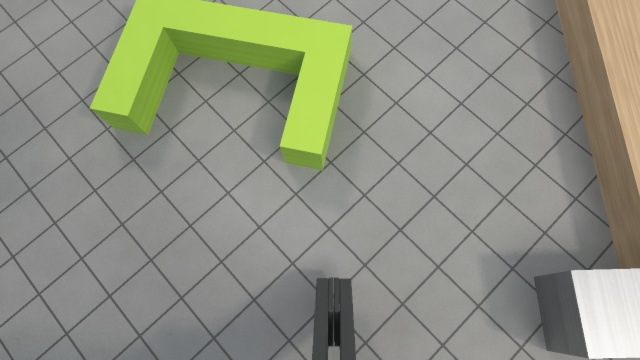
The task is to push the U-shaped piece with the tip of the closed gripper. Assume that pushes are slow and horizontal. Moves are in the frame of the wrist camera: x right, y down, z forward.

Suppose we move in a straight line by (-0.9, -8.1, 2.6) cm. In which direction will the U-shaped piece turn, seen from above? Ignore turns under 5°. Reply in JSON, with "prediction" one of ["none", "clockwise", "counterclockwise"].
{"prediction": "counterclockwise"}

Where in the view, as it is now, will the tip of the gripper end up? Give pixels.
(312, 104)
